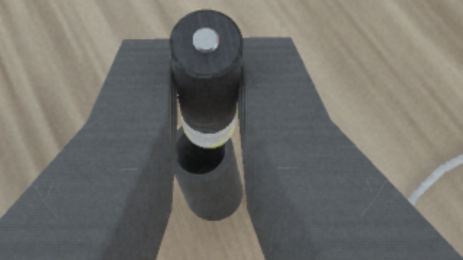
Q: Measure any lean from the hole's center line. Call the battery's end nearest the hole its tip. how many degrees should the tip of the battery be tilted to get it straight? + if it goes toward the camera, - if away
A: +12°
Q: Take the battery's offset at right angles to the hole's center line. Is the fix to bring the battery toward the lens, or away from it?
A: Away from the lens, 9.1 mm.
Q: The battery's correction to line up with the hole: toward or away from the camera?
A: Away
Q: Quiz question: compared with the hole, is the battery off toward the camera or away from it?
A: Toward it
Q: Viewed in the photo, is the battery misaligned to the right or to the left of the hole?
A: Right
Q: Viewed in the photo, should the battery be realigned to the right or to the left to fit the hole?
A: Left
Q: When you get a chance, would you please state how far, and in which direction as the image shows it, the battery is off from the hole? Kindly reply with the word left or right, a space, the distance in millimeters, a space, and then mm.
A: right 3.7 mm
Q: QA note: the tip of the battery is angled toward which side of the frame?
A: Left
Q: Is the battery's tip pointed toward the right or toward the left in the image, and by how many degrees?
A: Toward the left, 3°
